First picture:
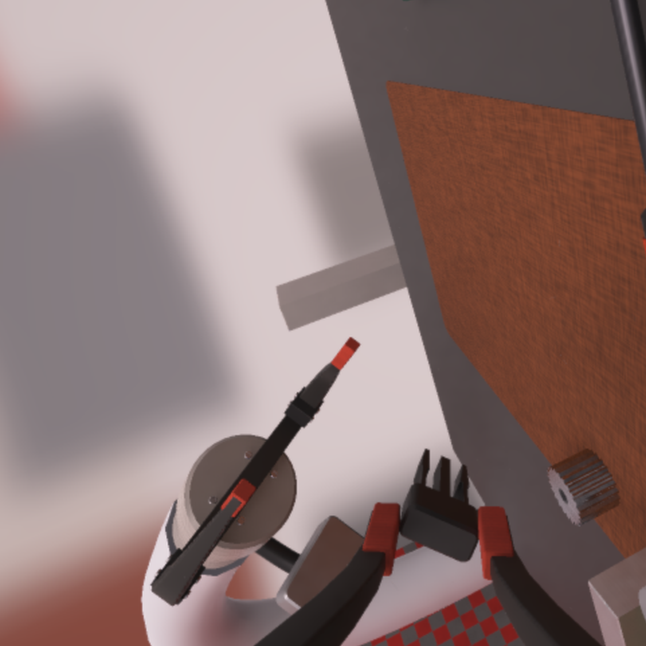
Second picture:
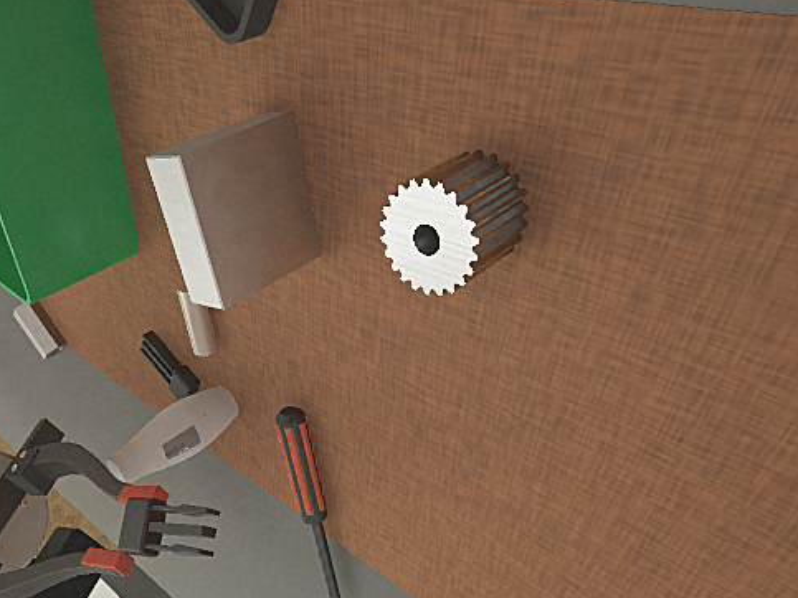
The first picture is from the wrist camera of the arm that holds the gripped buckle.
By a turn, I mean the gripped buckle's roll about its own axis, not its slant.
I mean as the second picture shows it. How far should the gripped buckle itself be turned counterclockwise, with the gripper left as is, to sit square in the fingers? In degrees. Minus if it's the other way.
-22
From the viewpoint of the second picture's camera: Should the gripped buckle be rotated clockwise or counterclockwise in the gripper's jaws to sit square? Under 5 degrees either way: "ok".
Clockwise
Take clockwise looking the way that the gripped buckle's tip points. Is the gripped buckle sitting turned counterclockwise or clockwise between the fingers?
Clockwise
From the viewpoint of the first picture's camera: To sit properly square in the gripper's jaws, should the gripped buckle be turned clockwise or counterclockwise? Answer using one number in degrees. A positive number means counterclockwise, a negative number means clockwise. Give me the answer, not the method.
22
